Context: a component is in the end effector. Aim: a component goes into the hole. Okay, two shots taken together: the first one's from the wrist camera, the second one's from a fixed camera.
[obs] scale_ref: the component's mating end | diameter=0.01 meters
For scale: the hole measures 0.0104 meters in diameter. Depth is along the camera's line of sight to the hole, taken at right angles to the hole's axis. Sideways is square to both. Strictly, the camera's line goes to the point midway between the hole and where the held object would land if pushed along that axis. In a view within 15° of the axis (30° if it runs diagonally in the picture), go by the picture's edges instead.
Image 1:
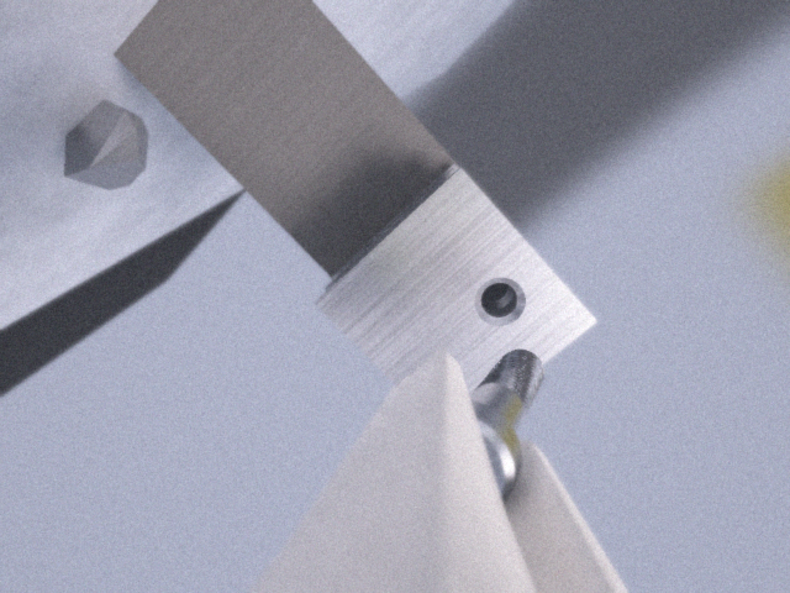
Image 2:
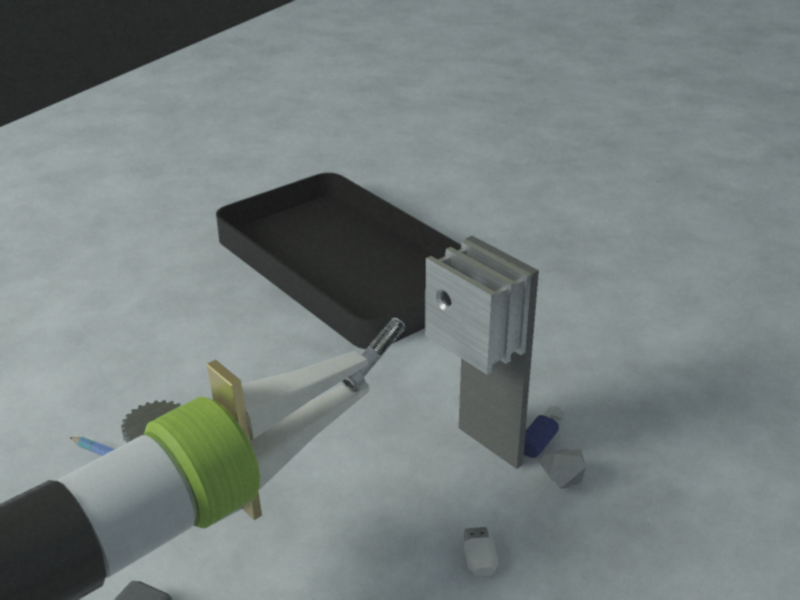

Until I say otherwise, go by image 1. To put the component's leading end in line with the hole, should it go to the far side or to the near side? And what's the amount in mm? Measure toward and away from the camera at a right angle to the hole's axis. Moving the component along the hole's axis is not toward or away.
near side, 3 mm
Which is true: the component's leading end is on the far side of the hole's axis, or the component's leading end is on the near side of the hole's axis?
far side
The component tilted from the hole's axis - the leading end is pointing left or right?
right
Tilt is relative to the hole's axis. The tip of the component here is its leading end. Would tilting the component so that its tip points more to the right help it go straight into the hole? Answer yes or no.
no
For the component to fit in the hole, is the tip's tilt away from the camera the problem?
Yes
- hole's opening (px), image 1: [500, 302]
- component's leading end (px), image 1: [521, 370]
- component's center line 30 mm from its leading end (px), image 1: [489, 418]
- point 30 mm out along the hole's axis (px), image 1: [518, 337]
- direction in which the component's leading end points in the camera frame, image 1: [0.38, -0.15, 0.91]
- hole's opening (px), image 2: [443, 300]
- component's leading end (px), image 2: [398, 323]
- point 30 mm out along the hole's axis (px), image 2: [407, 318]
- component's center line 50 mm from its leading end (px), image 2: [348, 383]
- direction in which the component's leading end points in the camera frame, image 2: [0.58, -0.67, 0.47]
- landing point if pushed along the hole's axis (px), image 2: [447, 298]
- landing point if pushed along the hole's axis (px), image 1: [496, 315]
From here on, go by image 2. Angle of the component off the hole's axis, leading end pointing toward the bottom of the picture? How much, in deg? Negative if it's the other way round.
-21
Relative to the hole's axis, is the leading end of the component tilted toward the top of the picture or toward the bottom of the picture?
up
